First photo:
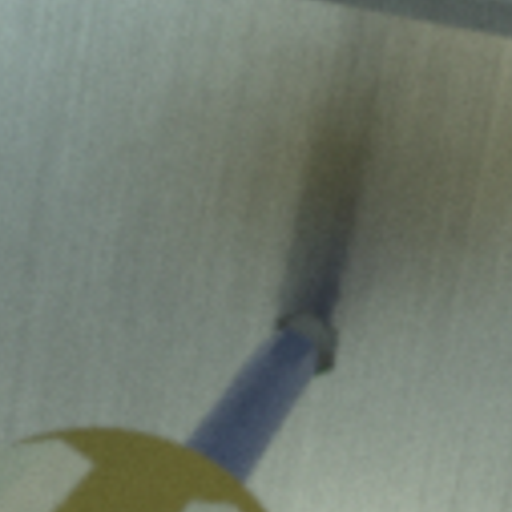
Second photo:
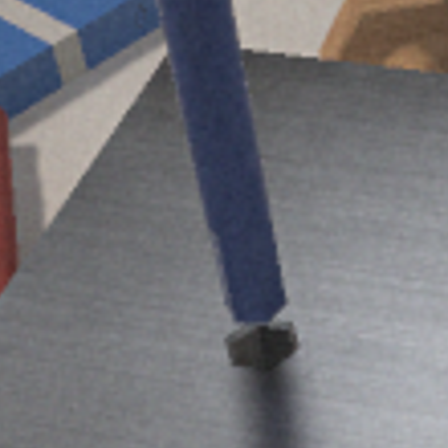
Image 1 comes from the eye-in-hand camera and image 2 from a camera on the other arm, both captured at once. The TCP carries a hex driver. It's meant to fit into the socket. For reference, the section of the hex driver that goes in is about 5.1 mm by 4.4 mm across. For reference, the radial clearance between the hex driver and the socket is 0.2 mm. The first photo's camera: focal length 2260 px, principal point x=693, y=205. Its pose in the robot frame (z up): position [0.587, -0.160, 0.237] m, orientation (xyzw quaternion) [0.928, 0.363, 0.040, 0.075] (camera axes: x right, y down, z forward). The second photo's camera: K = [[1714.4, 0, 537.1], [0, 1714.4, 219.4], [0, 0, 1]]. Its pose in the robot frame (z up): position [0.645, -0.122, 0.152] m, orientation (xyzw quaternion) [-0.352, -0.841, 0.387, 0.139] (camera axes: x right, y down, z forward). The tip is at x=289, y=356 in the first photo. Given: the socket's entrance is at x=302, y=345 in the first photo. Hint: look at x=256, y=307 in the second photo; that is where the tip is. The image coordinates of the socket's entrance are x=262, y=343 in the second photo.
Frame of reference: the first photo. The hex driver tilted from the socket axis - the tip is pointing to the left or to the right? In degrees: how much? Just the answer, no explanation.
0.3° right
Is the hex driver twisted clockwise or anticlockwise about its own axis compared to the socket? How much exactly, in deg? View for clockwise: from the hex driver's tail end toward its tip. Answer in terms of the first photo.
11.7° anticlockwise
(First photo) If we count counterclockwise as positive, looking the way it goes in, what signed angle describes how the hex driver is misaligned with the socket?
11.7°
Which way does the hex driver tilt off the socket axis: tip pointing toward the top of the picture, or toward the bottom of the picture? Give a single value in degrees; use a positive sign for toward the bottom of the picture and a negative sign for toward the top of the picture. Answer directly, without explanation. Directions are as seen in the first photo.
0.1
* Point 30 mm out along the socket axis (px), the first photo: x=238, y=443
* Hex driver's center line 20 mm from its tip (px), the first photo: x=245, y=419
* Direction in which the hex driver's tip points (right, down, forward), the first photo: [-0.01, -0.17, 0.99]
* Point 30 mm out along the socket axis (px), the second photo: x=200, y=47
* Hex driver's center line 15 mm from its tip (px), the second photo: x=227, y=165
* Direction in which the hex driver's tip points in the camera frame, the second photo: [0.04, 0.75, 0.66]
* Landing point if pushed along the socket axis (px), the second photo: x=263, y=339
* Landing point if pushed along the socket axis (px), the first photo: x=296, y=346
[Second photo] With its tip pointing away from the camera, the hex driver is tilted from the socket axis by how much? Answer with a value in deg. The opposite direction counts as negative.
-0.3
